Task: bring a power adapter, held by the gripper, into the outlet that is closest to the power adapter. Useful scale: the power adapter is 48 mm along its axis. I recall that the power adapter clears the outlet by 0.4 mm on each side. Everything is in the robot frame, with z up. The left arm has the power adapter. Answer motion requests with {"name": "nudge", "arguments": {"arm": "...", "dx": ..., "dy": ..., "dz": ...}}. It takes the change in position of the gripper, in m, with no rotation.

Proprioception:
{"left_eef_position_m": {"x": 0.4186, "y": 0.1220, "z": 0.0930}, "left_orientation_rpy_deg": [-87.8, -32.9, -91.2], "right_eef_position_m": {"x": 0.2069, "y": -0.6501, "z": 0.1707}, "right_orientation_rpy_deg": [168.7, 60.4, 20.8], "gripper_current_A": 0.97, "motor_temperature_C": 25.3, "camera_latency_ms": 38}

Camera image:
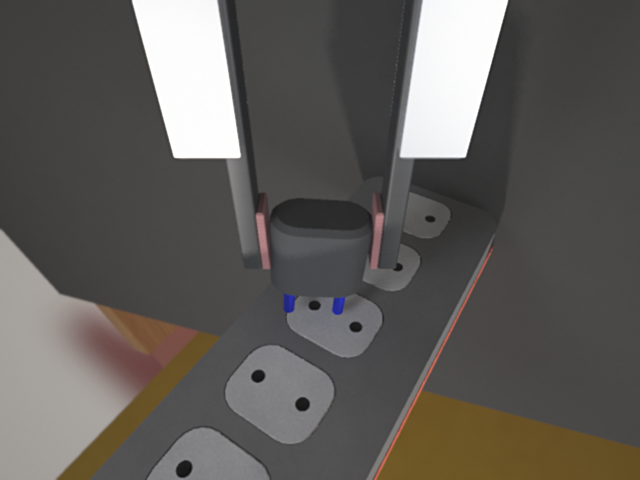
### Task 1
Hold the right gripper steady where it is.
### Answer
{"name": "nudge", "arguments": {"arm": "right", "dx": 0.0000, "dy": 0.0000, "dz": 0.0000}}
